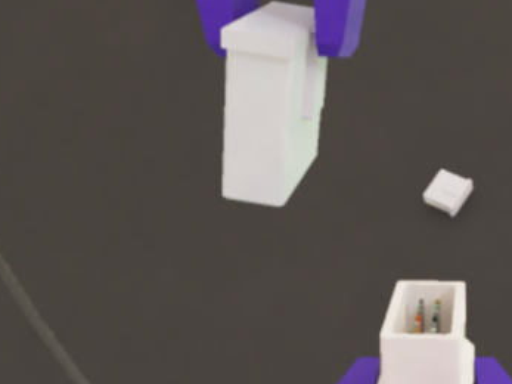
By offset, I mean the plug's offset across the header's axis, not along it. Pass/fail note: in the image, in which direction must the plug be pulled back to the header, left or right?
Right
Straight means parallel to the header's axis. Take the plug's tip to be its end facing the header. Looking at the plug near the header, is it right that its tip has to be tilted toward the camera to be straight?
Yes
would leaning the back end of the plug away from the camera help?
yes
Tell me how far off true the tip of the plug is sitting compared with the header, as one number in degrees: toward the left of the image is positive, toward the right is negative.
8°
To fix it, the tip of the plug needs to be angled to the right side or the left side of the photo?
It needs to be angled to the right side.
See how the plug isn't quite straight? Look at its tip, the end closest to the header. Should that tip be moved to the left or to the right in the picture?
Right
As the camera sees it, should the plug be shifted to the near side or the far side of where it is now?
the far side
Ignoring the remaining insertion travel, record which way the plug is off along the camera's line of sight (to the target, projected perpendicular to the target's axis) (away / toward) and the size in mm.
Toward, 1.9 mm
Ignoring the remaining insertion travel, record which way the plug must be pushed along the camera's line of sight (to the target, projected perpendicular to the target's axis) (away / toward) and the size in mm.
Away, 1.9 mm
